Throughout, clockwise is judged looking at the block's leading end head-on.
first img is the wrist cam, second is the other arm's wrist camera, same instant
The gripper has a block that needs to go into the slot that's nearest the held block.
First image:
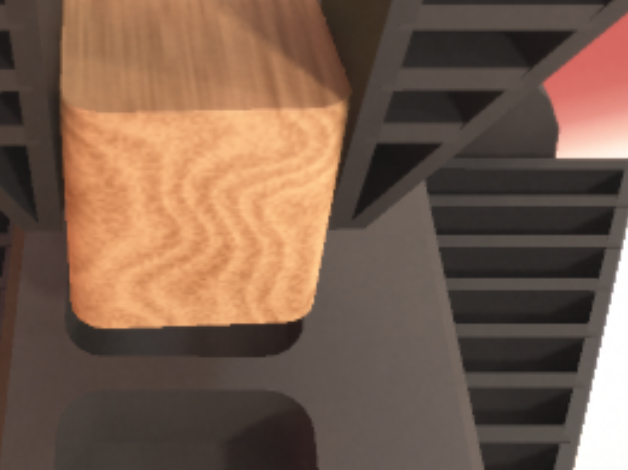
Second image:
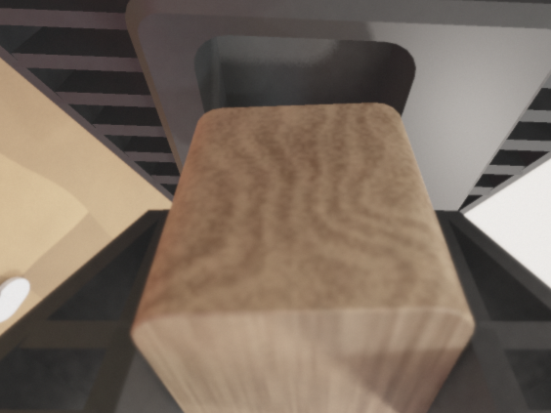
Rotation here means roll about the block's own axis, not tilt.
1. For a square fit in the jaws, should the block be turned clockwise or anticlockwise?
anticlockwise
